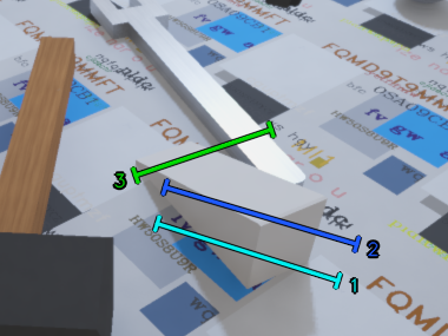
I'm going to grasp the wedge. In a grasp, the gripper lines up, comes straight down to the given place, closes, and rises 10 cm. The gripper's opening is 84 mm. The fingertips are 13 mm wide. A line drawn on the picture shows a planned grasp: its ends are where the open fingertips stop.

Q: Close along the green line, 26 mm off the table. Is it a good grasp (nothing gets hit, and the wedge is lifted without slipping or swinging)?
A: No.
